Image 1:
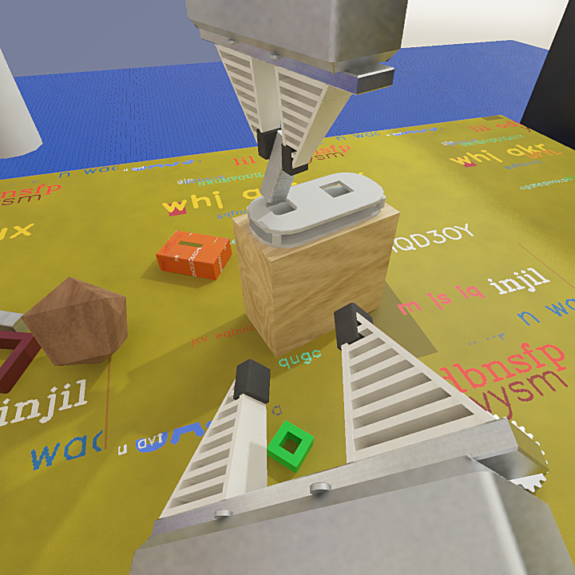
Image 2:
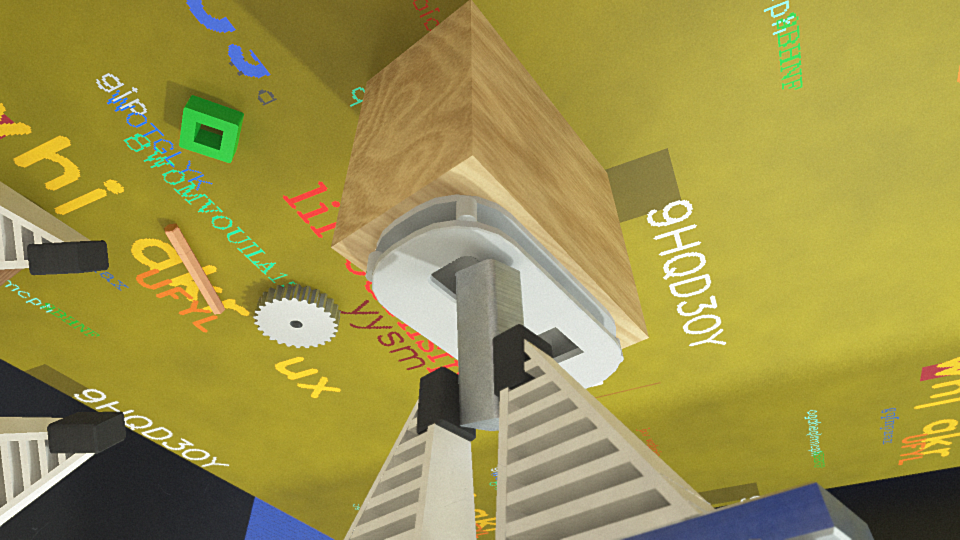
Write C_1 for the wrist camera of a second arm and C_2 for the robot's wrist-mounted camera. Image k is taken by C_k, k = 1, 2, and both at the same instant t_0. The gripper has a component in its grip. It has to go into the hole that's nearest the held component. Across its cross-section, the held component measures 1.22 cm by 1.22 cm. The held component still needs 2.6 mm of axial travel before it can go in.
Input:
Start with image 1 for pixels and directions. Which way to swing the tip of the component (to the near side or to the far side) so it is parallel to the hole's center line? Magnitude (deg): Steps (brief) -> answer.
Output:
Tip at (272, 196)
10 mm back along its center line: (277, 181)
If it were straight, that would be at (271, 180)
The difference has a component of 0.2 px to the near side
At about 0.86 px/mm, that's 0.2 / 0.86 = 0.2 mm
Its back end leans asin(0.2 / 10) = 1° that way, so its tip points to the far side
Final answer: near side, 1°

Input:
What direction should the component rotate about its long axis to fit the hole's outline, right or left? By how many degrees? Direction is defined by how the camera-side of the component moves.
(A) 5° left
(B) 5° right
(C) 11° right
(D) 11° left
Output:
A

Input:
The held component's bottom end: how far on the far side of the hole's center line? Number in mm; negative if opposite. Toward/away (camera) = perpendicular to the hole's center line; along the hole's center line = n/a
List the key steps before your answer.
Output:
Image 1: tip at (272, 196), hole at (281, 206)
Image 2: tip at (488, 273), hole at (464, 281)
Let g be the gap along the axis, d the offset away from image 1's camera, and s the offset to the right in image 1
s ≈ -4.8 mm
In image 1 it looks 5.7 mm out along the axis: 0.86 g + 0.52 d + 0.01 s = 5.7
In image 2 it looks 5.8 mm across the axis (right is positive): 0.98 d + 0.19 s = 5.8
Solving: g = 2.5 mm, d = 6.8 mm
Final answer: 6.8

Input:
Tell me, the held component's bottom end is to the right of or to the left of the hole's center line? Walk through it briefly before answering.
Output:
Tip at (272, 196), hole at (281, 206)
Gap along the axis ≈ 2.6 mm
Pushed straight in, it lands at (272, 200)
Its miss has a component of 8.4 px left
Scale that way ≈ 1.75 px/mm
Offset = 8.4 / 1.75 = 4.8 mm
Final answer: left

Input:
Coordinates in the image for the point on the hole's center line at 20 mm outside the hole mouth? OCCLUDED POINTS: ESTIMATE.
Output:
(280, 173)

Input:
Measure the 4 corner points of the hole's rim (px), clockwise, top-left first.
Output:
(265, 204), (285, 197), (298, 208), (276, 215)

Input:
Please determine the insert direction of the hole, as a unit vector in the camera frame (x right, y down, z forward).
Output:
[0.00, 0.73, 0.68]

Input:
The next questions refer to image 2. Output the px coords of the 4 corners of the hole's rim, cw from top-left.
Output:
(425, 278), (468, 254), (502, 284), (460, 305)

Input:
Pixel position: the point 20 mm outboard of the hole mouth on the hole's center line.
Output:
(463, 346)

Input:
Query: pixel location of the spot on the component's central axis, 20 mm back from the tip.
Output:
(492, 352)

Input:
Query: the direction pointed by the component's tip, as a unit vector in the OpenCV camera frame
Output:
[-0.04, -0.91, 0.41]

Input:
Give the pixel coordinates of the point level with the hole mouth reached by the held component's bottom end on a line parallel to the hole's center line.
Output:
(487, 265)
